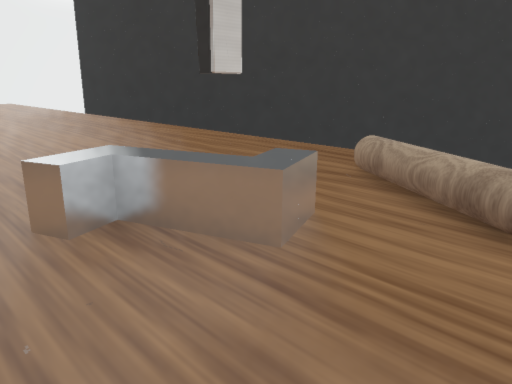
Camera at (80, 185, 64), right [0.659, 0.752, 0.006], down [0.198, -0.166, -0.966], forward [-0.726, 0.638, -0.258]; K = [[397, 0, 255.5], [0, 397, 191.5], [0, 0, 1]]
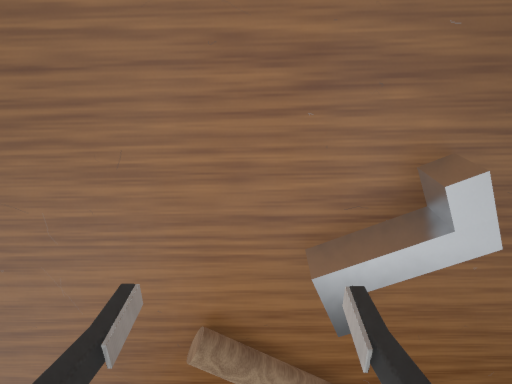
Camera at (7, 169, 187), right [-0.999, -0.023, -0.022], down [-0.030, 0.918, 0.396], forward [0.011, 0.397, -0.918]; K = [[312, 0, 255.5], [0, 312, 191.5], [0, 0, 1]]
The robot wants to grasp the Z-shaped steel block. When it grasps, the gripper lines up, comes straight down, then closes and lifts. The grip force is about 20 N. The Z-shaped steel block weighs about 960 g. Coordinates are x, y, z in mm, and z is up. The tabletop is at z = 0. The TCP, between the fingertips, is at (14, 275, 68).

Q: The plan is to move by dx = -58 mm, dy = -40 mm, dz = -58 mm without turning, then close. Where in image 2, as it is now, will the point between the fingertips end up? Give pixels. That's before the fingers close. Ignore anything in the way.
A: (344, 178)

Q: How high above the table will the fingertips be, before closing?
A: 11 mm

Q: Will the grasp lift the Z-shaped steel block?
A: No
